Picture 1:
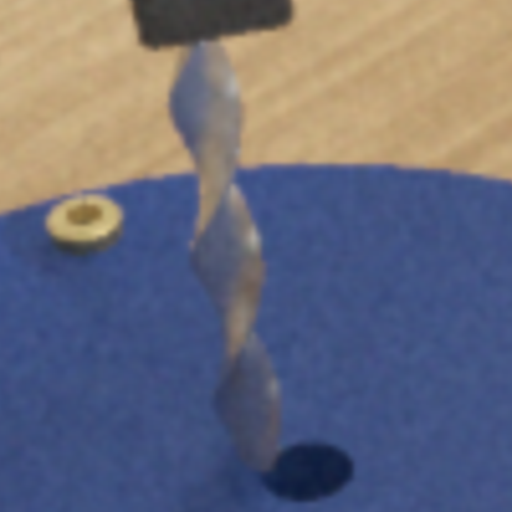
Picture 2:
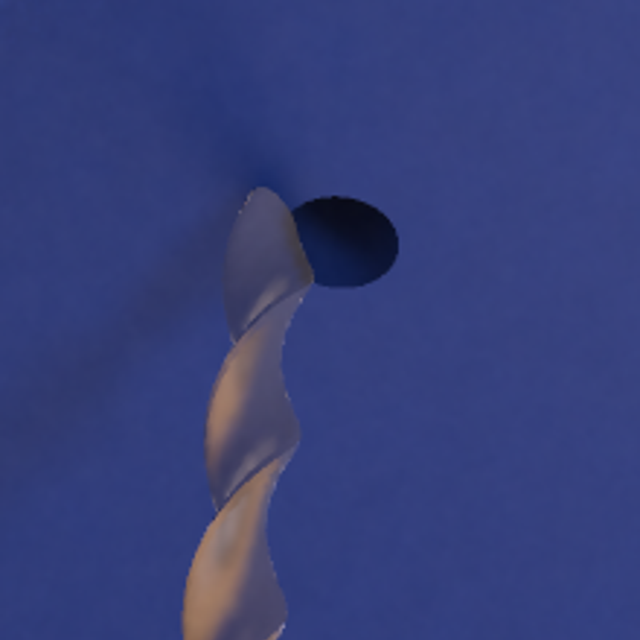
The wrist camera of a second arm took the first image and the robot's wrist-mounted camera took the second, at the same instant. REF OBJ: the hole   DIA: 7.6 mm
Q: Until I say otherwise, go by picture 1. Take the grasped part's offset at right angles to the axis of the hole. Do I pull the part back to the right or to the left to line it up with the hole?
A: right
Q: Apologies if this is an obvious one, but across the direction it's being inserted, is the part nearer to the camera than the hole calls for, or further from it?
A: further
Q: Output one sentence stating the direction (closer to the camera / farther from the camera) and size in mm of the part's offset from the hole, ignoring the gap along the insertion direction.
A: The part is 2.1 mm farther from the camera.
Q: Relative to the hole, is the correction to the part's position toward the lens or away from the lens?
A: Toward the lens
